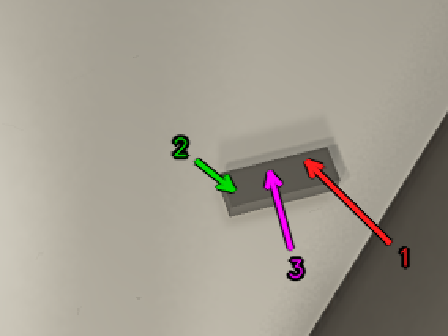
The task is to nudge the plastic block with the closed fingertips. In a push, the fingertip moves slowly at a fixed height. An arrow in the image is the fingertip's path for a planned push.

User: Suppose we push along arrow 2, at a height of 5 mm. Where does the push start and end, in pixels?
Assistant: From (197, 161) to (232, 189)

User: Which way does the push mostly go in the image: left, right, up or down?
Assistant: right

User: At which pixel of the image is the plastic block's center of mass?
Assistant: (278, 181)

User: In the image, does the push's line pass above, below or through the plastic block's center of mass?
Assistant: Below it

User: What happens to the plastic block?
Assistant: It slides, and turns counterclockwise by about 20° (seen from above).
